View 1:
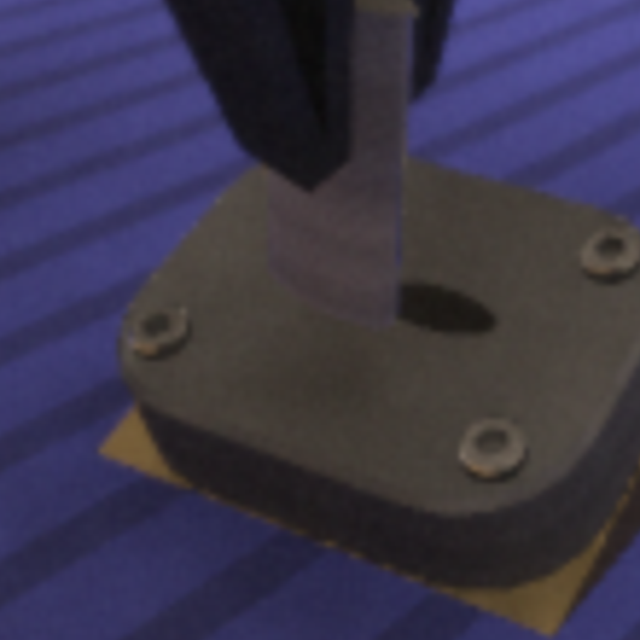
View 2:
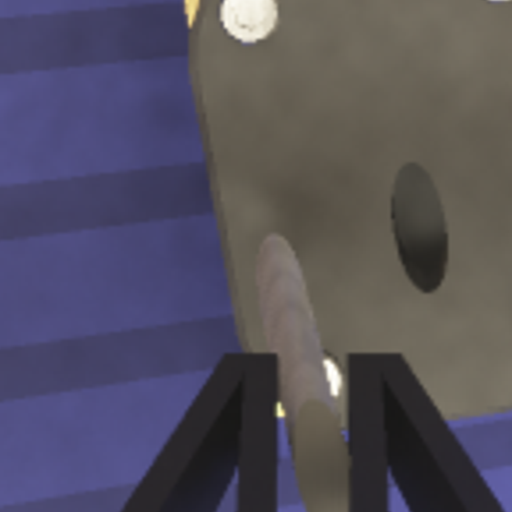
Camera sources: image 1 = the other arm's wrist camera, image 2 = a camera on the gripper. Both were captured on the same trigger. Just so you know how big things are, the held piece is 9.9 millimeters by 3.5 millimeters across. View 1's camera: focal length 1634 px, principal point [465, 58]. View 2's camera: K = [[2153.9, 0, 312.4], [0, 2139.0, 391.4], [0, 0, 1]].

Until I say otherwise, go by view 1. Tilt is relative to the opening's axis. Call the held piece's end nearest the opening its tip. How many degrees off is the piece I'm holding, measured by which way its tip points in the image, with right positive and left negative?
-13.1°
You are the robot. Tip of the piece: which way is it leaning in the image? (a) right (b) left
b
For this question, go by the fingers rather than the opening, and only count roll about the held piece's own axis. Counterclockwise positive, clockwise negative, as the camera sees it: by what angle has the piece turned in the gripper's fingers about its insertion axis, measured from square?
8.1°
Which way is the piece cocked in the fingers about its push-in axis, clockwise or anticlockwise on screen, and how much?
anticlockwise, 8.1°
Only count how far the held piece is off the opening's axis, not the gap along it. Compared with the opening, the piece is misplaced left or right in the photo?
Left
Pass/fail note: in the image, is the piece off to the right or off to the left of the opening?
Off to the left
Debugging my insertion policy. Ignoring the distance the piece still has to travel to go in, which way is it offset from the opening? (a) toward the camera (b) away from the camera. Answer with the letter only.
a
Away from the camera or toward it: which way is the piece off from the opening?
toward
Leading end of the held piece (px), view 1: [331, 292]
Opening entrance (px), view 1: [434, 307]
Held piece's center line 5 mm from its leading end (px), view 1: [332, 238]
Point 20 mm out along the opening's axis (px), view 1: [380, 109]
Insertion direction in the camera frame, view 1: [0.17, 0.76, 0.63]
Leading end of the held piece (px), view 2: [282, 296]
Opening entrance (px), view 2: [419, 228]
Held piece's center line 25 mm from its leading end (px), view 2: [321, 463]
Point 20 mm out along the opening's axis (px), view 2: [422, 290]
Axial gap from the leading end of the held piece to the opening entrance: 12.8 mm
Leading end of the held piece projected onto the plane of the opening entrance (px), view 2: [290, 256]
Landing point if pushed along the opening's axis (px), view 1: [371, 413]
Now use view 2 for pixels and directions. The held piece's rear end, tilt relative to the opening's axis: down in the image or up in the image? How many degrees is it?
Down, 10.5°
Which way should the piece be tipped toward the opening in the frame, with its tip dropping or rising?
dropping
